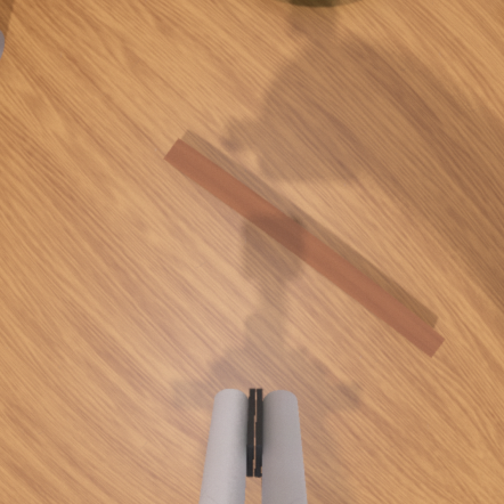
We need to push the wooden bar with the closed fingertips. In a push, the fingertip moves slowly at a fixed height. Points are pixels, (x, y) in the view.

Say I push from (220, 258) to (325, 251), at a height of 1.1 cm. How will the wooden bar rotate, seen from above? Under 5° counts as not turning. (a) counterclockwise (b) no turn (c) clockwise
b
